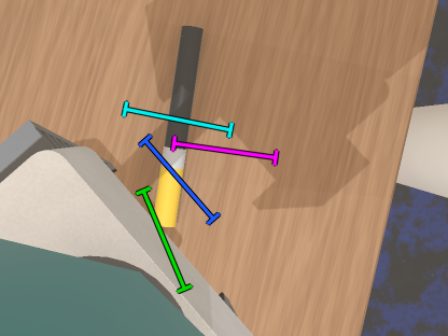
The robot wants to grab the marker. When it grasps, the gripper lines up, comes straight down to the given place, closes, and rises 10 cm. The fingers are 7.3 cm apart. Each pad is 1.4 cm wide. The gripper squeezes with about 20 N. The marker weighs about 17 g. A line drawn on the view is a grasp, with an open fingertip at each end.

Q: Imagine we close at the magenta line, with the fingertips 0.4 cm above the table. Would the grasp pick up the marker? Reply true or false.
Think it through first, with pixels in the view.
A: Open fingertips: [173, 143] and [275, 157]
Way in: a finger hits the marker at [170, 153].
Answer: false
